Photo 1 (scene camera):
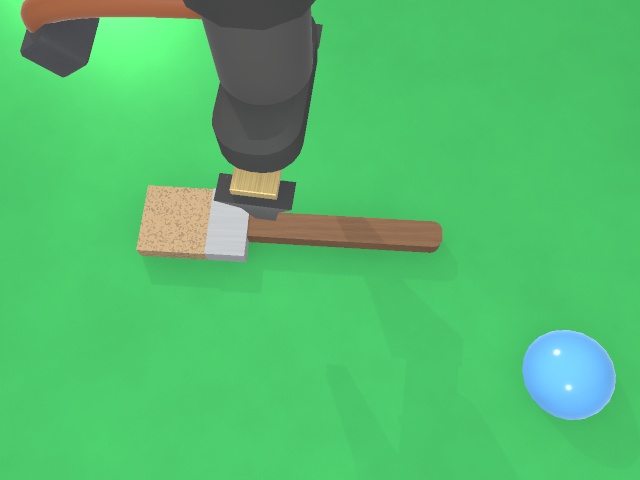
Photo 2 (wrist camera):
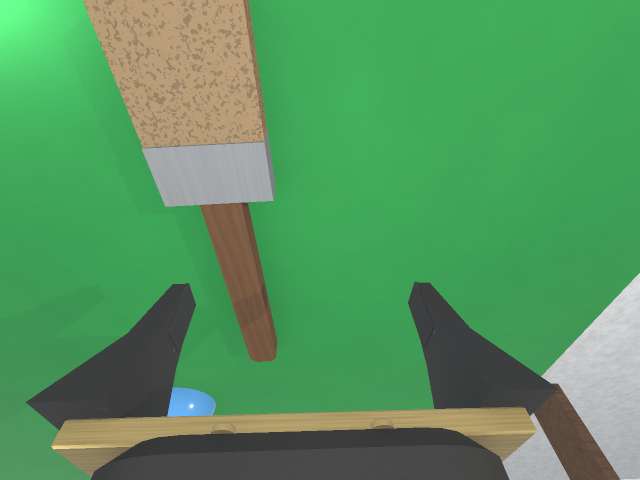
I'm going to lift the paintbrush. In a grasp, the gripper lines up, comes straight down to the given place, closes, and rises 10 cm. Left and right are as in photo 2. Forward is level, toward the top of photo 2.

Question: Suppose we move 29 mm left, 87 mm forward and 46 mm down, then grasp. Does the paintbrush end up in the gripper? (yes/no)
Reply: yes

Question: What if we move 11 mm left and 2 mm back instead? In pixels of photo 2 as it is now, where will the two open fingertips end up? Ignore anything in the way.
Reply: (164, 298) and (381, 296)

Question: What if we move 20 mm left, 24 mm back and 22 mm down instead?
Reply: (175, 295) and (348, 293)

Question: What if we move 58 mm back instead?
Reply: (222, 374) and (390, 370)
